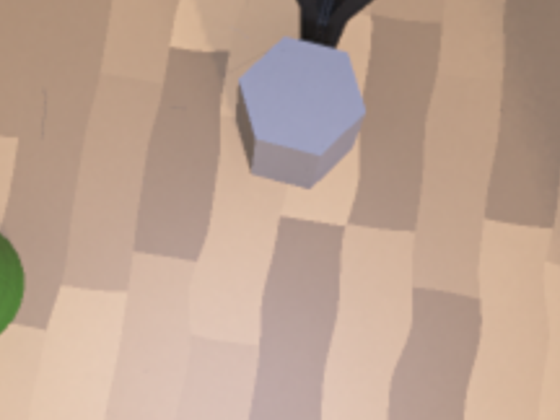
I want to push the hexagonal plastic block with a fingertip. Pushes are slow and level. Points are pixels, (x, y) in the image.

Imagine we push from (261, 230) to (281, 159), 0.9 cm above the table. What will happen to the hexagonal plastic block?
It slides along with almost no turn.
